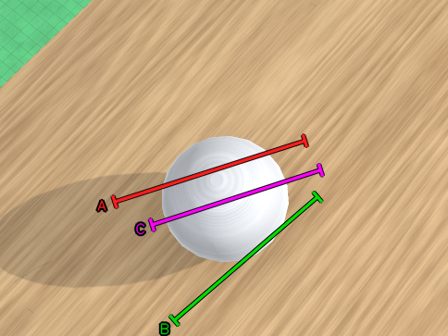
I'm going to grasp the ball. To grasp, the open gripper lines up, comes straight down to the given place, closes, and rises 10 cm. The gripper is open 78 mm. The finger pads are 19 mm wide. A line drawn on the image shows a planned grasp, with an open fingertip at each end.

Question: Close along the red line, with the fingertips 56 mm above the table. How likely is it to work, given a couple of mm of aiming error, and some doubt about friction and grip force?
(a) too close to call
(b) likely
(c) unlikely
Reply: c
